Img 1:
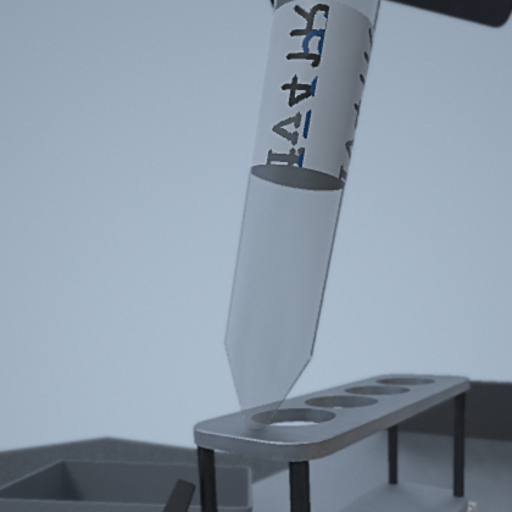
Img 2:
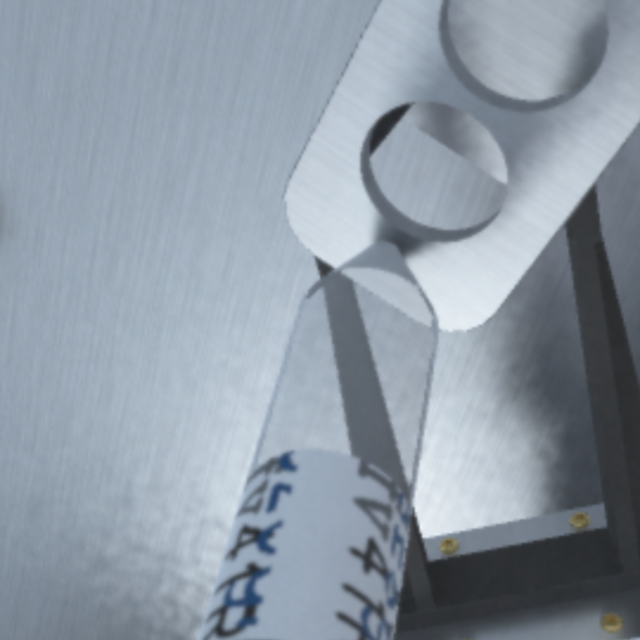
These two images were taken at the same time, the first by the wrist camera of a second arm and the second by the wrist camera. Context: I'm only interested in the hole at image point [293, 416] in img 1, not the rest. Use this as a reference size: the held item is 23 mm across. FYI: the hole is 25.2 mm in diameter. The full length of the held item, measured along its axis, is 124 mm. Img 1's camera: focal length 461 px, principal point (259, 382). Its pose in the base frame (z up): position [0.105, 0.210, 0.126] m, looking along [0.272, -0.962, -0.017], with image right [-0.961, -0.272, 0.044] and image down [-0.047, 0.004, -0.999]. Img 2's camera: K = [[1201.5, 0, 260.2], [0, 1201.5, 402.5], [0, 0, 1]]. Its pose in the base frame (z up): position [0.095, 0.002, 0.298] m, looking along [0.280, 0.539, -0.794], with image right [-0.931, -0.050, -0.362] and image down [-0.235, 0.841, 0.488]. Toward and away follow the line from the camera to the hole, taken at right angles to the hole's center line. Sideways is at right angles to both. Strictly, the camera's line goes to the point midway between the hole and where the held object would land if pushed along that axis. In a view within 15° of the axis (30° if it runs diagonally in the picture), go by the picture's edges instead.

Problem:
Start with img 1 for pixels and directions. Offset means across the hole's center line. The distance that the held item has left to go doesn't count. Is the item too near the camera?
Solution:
Yes
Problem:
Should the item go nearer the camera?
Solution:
No
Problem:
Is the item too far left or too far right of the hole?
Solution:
left
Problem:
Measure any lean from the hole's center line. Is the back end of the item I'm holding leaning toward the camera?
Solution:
Yes.
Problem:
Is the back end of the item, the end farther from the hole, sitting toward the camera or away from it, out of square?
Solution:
Toward the camera
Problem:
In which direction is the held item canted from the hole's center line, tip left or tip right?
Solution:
Left
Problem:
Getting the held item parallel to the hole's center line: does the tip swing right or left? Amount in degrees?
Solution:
Right, 12 degrees
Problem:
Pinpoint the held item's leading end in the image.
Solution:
(255, 425)
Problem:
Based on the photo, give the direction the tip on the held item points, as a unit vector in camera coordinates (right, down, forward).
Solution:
[-0.16, 0.96, 0.22]
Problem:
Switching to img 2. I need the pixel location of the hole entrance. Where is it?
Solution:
(432, 174)
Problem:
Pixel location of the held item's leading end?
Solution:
(383, 254)
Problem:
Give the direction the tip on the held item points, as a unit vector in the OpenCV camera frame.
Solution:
[0.20, -0.65, 0.73]
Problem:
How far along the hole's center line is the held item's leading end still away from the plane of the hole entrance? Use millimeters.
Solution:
0.8 mm
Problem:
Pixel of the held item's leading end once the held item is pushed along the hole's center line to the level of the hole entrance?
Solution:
(385, 252)
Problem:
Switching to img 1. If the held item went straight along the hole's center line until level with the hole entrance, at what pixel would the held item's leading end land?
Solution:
(255, 428)
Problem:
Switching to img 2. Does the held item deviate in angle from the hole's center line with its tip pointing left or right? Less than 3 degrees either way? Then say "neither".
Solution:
Left
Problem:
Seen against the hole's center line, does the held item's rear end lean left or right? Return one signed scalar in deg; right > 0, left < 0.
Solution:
13
